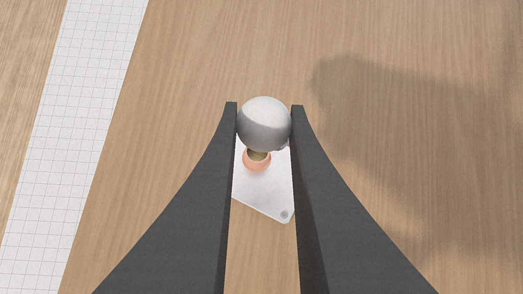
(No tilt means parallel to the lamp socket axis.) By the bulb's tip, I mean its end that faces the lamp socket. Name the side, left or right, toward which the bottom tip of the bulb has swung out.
right

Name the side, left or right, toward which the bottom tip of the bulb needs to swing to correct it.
left

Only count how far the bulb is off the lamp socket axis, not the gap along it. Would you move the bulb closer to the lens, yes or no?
No

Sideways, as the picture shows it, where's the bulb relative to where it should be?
Too far right

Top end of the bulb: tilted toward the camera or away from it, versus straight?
Toward

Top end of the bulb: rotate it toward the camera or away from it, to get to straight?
Away

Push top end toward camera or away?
away
